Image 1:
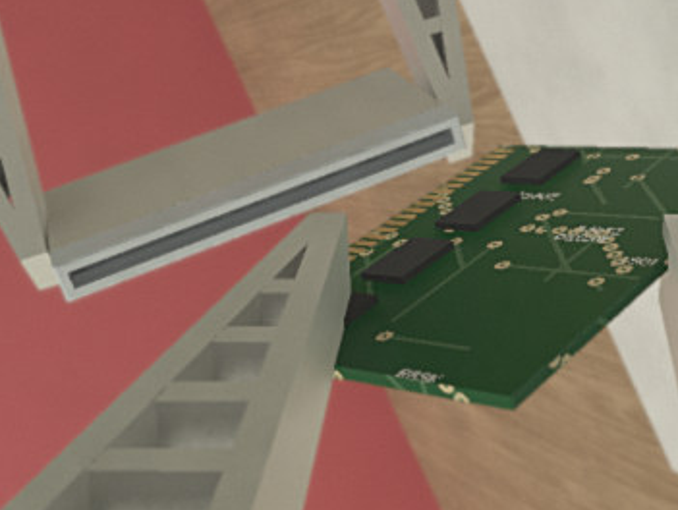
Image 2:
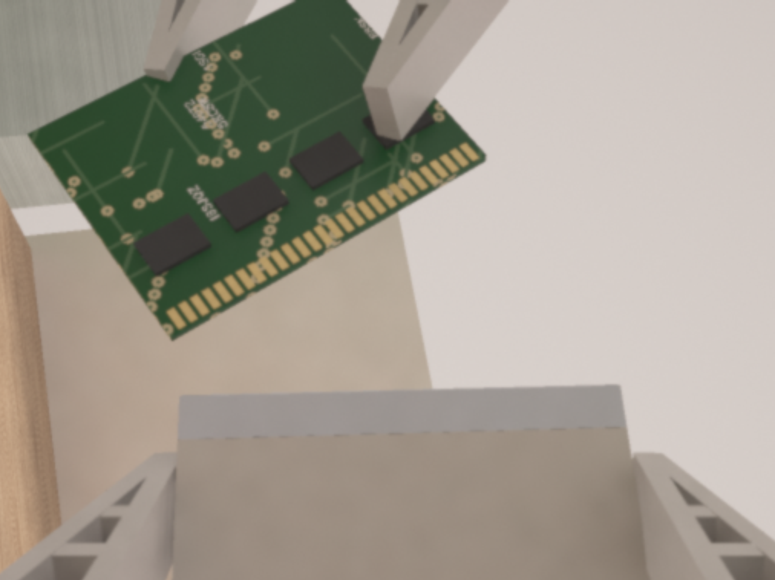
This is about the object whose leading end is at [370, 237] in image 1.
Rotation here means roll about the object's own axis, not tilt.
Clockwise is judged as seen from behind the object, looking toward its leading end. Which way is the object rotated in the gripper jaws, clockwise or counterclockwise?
counterclockwise
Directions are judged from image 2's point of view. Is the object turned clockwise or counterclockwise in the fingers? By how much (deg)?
22° clockwise
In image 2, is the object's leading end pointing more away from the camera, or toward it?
toward
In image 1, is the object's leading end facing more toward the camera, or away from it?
away
